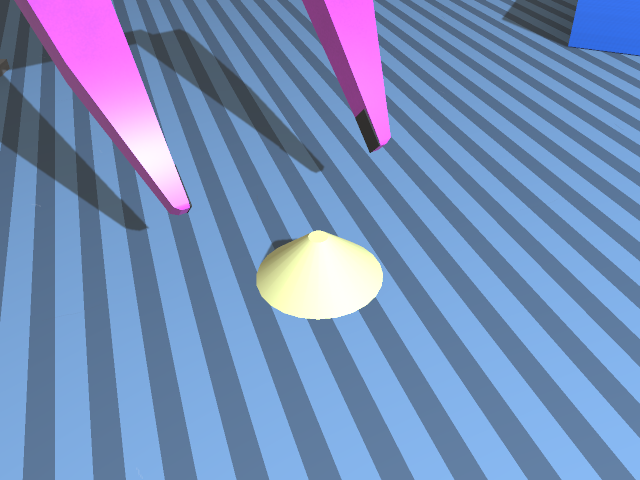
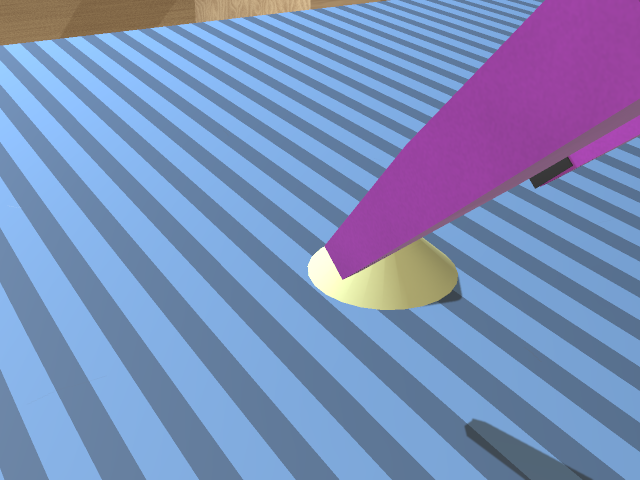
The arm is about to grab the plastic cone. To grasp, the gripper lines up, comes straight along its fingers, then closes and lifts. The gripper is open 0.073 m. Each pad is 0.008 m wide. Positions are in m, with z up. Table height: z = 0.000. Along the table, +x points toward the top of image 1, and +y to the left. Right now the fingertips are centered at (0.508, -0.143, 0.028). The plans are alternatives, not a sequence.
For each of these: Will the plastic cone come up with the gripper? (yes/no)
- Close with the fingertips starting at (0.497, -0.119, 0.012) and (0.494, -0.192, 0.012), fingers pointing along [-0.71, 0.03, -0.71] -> no
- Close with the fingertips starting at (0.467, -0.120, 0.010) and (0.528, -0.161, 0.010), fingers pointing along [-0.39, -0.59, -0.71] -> no
